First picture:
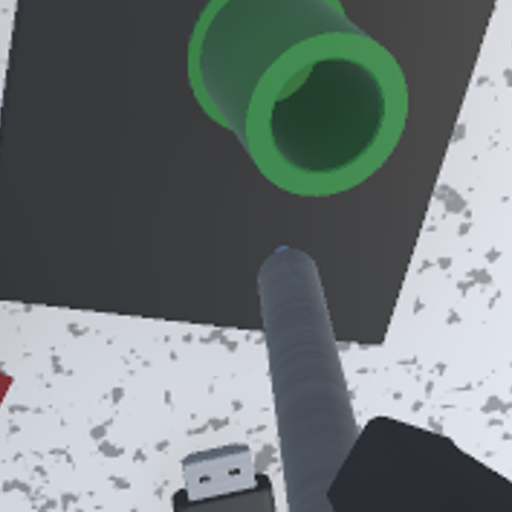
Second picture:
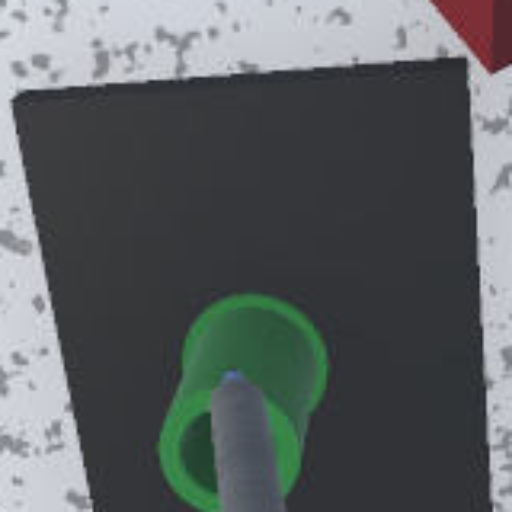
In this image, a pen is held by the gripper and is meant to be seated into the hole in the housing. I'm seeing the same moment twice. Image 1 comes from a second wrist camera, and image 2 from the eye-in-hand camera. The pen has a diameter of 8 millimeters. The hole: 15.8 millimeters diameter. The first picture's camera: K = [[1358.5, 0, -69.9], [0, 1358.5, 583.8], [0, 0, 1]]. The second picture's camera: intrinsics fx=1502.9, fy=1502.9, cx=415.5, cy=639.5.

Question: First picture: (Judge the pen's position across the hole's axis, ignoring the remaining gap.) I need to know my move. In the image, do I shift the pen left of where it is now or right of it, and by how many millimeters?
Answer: Right of it, 5.8 mm
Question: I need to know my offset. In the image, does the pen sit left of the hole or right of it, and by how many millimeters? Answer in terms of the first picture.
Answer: Left of it, 5.8 mm
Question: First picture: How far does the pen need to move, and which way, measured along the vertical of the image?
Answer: 16.6 mm toward the top
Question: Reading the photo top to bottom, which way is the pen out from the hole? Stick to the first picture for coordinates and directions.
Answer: Toward the bottom
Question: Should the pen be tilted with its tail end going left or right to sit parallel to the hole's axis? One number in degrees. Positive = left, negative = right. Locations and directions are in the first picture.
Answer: -9
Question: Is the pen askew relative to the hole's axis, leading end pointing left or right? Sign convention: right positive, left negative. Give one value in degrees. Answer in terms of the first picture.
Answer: 9
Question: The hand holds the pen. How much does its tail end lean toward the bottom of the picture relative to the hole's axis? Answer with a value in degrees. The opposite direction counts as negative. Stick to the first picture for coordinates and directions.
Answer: -2
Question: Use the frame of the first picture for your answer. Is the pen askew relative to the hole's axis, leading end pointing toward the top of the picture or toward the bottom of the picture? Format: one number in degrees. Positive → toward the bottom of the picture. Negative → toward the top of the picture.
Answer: 2
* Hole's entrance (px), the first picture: (326, 116)
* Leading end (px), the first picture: (281, 246)
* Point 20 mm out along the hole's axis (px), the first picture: (363, 156)
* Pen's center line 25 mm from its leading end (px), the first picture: (292, 303)
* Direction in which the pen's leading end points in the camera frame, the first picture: [0.16, -0.51, 0.85]
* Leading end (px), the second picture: (232, 369)
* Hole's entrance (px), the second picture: (229, 453)
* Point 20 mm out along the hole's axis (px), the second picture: (214, 506)
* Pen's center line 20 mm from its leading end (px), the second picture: (239, 419)
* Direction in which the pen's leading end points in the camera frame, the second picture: [-0.16, -0.51, 0.85]
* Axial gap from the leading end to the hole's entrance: 8.0 mm
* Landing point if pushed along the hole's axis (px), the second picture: (238, 351)
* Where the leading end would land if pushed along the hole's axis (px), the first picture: (270, 228)
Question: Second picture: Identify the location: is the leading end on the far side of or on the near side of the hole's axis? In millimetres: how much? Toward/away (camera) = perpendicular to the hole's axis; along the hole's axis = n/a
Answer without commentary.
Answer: Near side, 17.2 mm
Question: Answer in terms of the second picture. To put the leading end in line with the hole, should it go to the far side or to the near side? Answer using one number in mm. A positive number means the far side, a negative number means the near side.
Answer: 17.2
